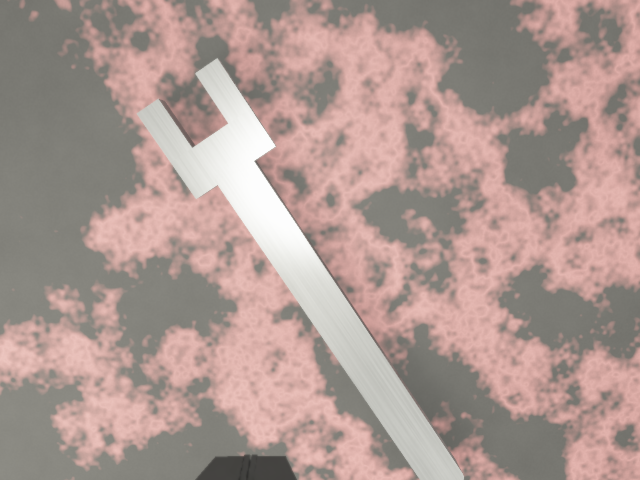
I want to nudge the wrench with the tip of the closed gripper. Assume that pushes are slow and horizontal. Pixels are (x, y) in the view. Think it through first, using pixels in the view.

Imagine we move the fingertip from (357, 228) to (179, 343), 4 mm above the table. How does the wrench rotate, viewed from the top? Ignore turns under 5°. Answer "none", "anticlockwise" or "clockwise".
Center of mass: (310, 280)
Looking along the push, its line passes 7 mm right of the center of mass.
Pushing on the right turns it counterclockwise.
Answer: anticlockwise
